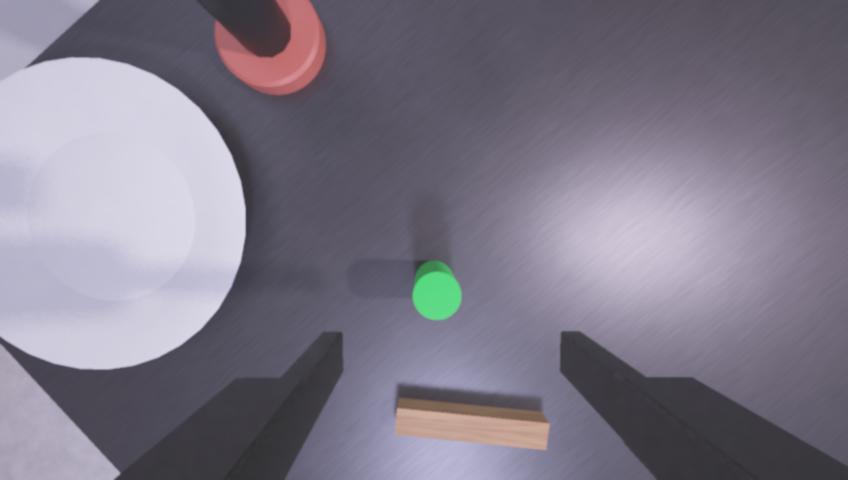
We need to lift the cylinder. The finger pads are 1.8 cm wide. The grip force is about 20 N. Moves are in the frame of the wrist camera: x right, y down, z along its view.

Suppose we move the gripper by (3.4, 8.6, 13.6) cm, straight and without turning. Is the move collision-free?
Yes.

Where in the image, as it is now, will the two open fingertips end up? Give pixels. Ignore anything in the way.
(423, 398) and (531, 398)

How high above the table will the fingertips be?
3.7 cm
